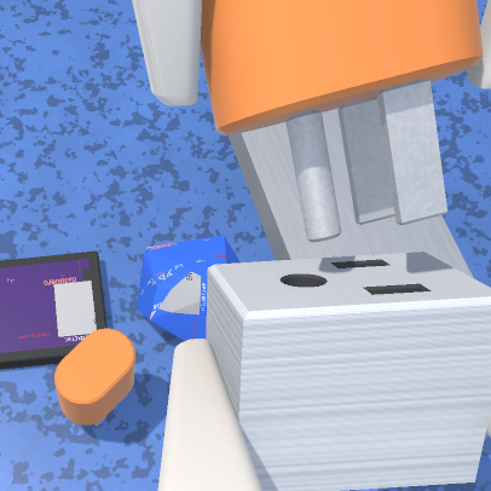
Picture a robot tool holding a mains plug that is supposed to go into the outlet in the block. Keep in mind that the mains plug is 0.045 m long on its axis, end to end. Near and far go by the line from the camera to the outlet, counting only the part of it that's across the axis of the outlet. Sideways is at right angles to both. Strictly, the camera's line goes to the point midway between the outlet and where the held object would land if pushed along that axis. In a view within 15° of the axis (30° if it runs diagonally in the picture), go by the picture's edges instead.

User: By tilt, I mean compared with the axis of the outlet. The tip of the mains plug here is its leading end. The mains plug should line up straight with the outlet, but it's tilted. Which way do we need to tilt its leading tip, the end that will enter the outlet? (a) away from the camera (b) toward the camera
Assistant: a
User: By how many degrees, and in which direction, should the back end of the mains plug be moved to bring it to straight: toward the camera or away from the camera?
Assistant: 7°, toward the camera
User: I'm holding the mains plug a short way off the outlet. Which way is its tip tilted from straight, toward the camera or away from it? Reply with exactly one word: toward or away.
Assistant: toward
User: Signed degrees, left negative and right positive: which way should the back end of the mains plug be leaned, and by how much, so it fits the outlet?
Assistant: +15°
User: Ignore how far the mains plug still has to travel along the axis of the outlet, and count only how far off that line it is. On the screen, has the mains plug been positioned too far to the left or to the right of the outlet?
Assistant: It has been positioned too far to the right.
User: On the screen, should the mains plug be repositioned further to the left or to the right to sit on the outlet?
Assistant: It should be repositioned further to the left.
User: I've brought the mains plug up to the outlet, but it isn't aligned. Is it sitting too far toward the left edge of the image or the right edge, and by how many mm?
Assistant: The right edge, 2.1 mm
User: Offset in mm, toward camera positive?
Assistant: -1.0 mm
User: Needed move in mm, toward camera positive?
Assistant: 1.0 mm
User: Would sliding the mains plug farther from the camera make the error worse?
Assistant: Yes
